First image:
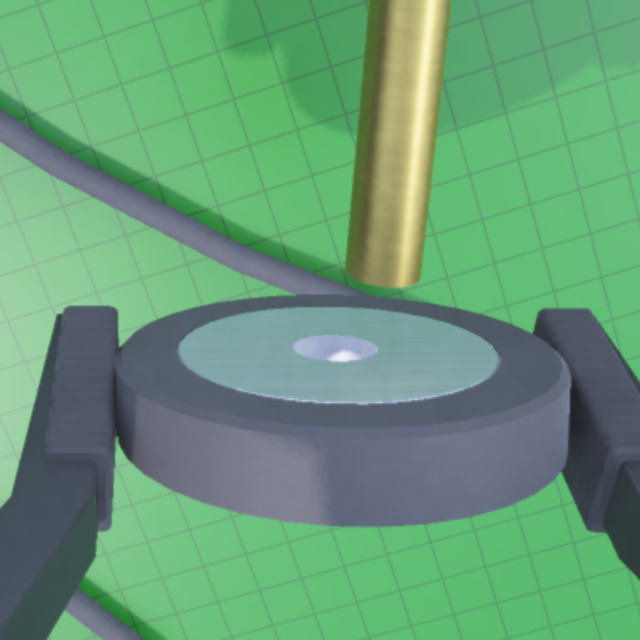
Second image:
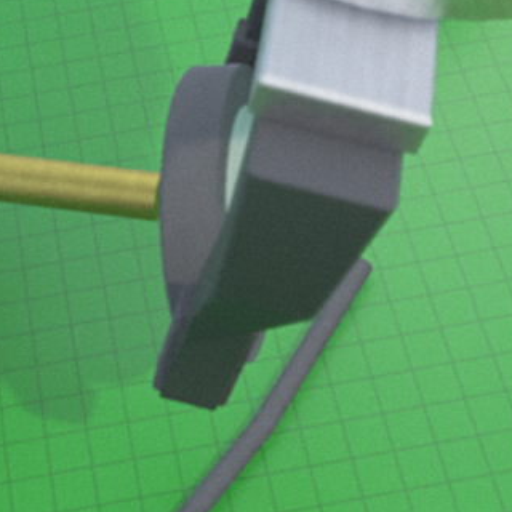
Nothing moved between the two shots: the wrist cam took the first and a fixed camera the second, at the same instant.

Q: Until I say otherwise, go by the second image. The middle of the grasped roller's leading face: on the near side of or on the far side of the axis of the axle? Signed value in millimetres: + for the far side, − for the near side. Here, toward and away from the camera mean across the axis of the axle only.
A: -6
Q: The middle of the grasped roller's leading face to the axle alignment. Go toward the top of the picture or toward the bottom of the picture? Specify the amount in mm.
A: 2 mm up
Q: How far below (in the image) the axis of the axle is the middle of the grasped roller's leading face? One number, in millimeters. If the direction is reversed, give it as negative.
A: +2
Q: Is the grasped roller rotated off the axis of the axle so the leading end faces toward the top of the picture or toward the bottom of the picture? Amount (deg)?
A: 8 degrees down
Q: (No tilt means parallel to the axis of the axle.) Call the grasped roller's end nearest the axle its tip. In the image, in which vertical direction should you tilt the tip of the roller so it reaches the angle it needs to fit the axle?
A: Up
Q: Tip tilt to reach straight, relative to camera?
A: 5° toward the camera.
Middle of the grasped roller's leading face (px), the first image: (334, 347)
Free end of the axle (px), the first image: (382, 272)
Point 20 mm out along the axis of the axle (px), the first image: (367, 423)
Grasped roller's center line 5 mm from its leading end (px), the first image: (334, 388)
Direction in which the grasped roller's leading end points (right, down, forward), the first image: [-0.02, -0.99, -0.12]
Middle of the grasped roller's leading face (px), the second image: (196, 214)
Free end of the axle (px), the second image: (159, 197)
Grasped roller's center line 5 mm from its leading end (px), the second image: (224, 213)
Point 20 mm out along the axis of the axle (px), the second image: (269, 210)
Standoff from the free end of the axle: 8 mm
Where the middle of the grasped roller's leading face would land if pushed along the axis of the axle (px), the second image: (151, 208)
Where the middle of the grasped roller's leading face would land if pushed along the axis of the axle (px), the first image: (340, 283)
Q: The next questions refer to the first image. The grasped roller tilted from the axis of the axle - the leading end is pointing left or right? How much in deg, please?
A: 5 degrees left
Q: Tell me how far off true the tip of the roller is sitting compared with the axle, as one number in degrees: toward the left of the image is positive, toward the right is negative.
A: 5°
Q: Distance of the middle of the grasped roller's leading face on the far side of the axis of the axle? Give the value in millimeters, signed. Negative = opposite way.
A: -5
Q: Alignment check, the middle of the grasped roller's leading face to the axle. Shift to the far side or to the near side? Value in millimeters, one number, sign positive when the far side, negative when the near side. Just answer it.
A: +5
